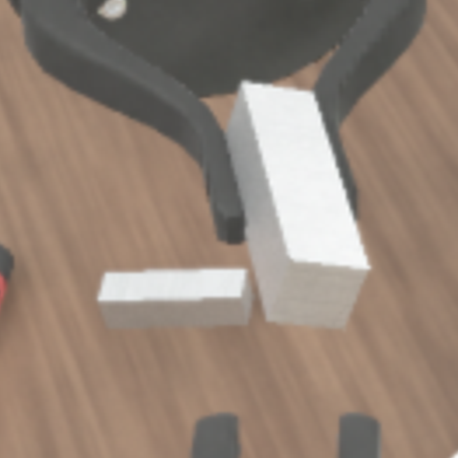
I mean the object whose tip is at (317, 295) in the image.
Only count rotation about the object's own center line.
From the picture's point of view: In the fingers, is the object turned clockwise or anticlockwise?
clockwise
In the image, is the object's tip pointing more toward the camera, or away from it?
toward
